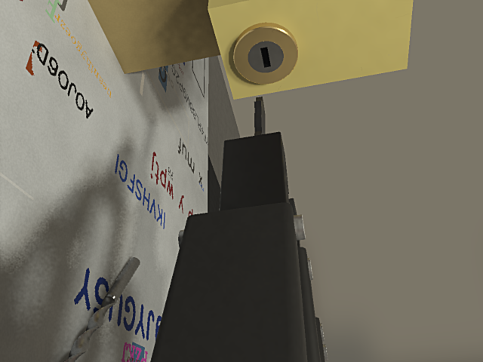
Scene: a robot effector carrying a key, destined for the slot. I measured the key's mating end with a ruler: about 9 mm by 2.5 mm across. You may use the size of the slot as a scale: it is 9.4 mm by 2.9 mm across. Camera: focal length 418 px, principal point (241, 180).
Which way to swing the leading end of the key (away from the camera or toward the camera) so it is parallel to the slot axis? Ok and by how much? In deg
toward, 1°
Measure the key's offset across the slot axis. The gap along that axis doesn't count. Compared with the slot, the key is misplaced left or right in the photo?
Left
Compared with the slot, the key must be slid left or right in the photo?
Right
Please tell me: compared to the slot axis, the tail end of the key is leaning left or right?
left
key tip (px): (259, 99)
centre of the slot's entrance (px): (265, 57)
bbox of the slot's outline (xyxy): [260, 46, 271, 67]
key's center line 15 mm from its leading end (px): (259, 125)
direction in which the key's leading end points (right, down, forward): [0.04, -0.73, 0.68]
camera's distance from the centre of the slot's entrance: 18.2 cm
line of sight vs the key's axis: 36°
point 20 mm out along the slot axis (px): (267, 85)
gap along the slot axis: 28 mm
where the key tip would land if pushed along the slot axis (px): (257, 58)
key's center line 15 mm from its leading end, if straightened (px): (261, 126)
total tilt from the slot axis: 3°
